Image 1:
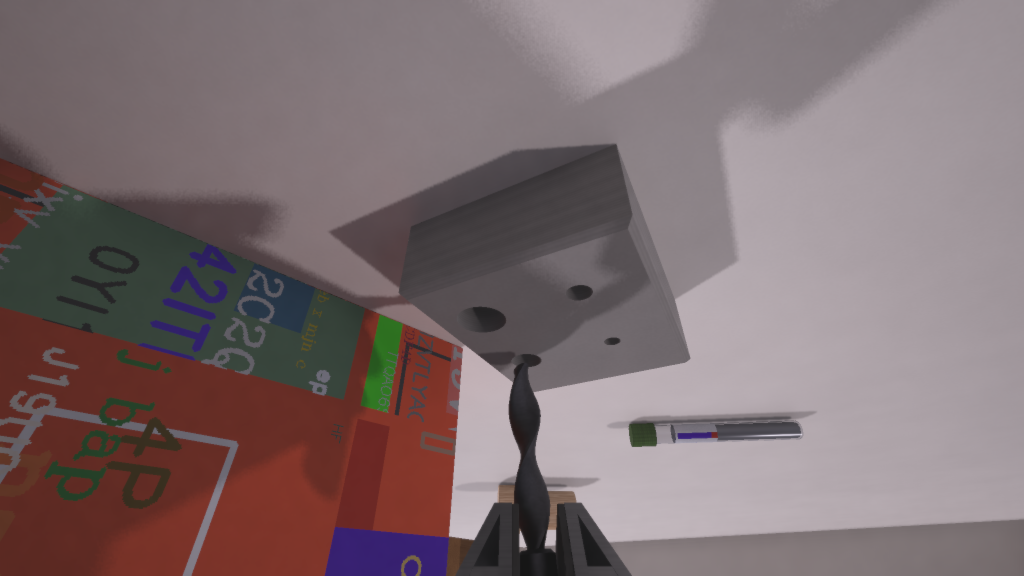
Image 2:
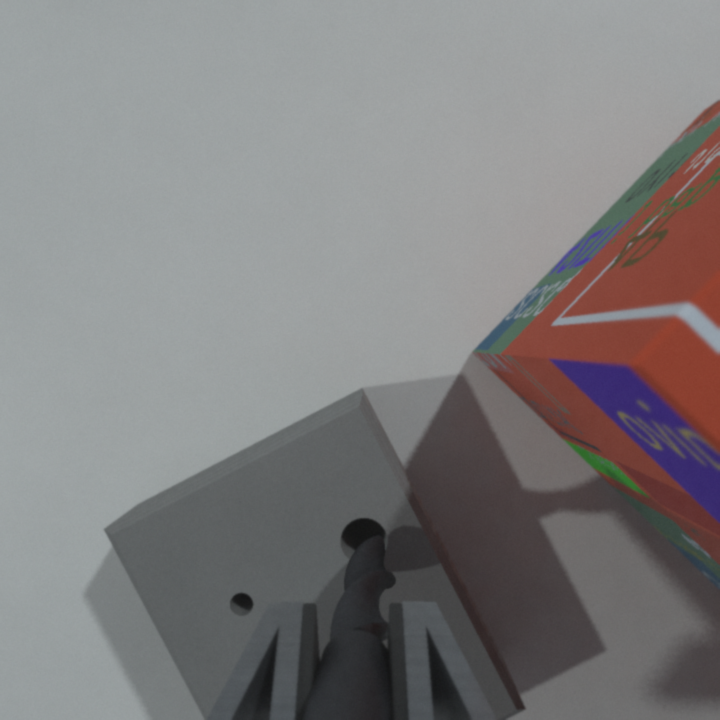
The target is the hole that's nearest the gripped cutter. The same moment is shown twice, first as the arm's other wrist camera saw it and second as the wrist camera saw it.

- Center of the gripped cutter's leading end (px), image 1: [520, 369]
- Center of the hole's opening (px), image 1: [526, 360]
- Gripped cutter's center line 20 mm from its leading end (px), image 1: [527, 444]
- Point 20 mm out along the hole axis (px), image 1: [528, 432]
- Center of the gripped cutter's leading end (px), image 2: [373, 558]
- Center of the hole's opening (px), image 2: [363, 541]
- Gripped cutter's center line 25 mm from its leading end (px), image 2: [365, 609]
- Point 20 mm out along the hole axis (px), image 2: [364, 577]
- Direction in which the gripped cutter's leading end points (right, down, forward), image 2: [0.07, -0.02, 1.00]
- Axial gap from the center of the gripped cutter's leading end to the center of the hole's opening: 3.5 mm
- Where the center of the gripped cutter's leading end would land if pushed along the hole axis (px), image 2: [373, 552]
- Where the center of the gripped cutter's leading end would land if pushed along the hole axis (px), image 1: [520, 357]
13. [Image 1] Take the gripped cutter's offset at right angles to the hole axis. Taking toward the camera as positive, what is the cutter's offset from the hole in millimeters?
2.0 mm
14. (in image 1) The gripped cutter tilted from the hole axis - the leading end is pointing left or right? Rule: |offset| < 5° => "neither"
neither
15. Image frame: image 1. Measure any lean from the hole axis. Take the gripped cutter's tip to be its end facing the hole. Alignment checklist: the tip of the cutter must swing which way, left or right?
right
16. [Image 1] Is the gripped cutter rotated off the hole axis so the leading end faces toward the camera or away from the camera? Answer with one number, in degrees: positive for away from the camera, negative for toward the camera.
-1
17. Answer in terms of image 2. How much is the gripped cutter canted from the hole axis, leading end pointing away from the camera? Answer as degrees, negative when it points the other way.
1
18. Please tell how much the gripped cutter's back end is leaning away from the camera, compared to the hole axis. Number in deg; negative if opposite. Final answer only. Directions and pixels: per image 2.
-1
